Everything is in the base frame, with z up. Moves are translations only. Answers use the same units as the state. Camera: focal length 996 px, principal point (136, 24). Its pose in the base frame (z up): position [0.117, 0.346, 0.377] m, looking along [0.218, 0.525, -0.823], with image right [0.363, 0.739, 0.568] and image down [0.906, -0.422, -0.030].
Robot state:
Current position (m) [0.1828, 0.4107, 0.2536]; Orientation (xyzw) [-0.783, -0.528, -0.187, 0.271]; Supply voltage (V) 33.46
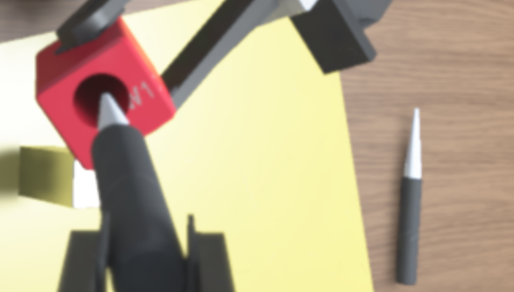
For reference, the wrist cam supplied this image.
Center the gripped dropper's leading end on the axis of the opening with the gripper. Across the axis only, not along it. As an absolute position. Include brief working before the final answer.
Now at [0.1828, 0.4107, 0.2536]
Move by [0.0041, -0.0016, -0.0010]
x: 0.1828 + 0.0041 = 0.1869
y: 0.4107 - 0.0016 = 0.4091
z: 0.2536 - 0.0010 = 0.2526
So: [0.1869, 0.4091, 0.2526]
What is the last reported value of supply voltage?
33.46 V
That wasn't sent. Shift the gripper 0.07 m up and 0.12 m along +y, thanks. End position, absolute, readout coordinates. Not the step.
[0.1828, 0.5307, 0.3236]
